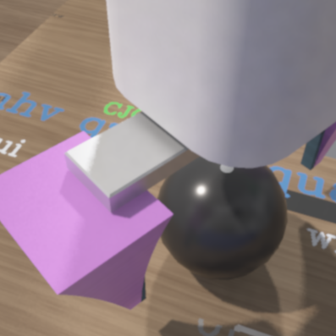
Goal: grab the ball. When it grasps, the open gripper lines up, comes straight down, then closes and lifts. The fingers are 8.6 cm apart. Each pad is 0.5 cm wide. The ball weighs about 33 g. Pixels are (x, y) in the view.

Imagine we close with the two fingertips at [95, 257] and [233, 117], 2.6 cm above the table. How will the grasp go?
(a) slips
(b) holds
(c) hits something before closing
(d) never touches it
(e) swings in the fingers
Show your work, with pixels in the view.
Way in: clear.
The fingers overlap it by 1.1 cm from their tips.
They meet a corner or a slope.
That's too steep for friction to hold.
Answer: a
